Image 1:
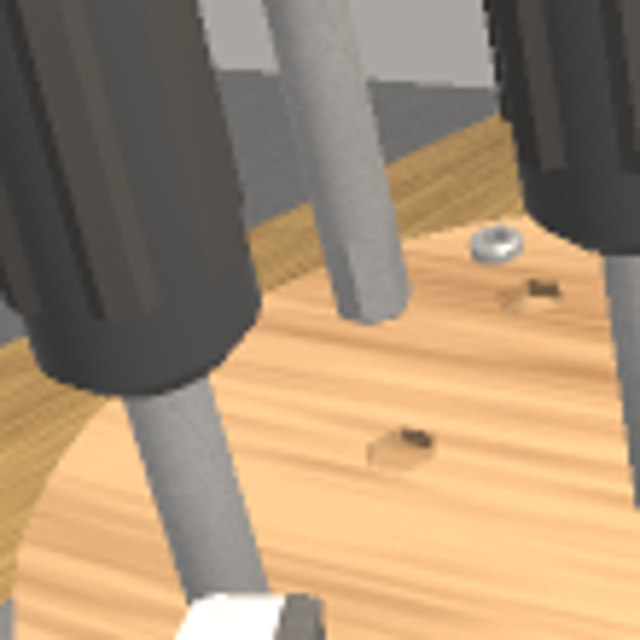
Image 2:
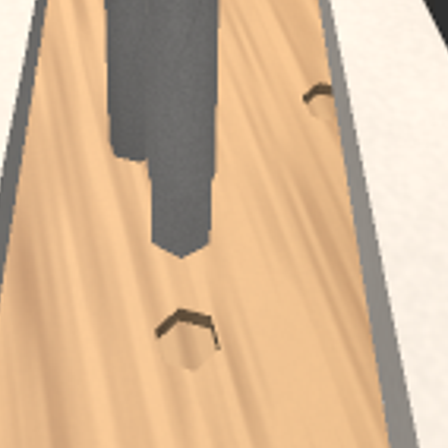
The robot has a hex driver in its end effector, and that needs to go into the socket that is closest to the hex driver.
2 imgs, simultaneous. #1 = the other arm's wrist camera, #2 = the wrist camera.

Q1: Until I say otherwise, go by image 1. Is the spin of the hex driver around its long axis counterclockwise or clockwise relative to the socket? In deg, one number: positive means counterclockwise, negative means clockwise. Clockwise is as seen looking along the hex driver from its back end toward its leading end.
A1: -14

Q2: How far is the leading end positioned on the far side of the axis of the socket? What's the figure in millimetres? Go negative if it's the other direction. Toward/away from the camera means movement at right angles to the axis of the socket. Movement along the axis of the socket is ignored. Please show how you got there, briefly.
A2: Image 1: leading end at (376, 308), socket at (400, 450)
Image 2: leading end at (181, 231), socket at (187, 338)
Let g be the gap along the axis, d the offset away from image 1's camera, and s the offset to the right in image 1
s ≈ 0.7 mm
In image 1 it looks 14.4 mm out along the axis: 0.81 g + 0.58 d = 14.4
In image 2 it looks 10.5 mm out along the axis: 0.59 g - 0.63 d + 0.5 s = 10.5
Solving: g = 17.5 mm, d = 0.3 mm
Final answer: +0.3

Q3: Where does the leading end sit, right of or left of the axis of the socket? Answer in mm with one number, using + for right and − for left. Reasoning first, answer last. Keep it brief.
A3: Leading end at (376, 308), socket at (400, 450)
Gap along the axis ≈ 17.5 mm
Pushed straight in, it lands at (406, 447)
Its miss has a component of 6.7 px right
Scale that way ≈ 9.46 px/mm
Offset = 6.7 / 9.46 = 0.7 mm
Final answer: +0.7

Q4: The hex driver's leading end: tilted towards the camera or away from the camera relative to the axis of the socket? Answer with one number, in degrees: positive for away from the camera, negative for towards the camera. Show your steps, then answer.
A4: If it were straight, the hex driver would be seen about 59° from end-on
It's seen about 60° from end-on
Its back end leans 60 - 59 = 1° away from the camera, so its leading end points towards the camera
Final answer: -1

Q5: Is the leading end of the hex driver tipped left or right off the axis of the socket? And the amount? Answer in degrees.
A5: right, 1°
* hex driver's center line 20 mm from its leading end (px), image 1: (335, 132)
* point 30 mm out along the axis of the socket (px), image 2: (187, 151)
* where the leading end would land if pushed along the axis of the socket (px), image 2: (181, 336)

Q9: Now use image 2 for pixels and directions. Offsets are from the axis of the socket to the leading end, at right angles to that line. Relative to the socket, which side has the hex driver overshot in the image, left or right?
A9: Left
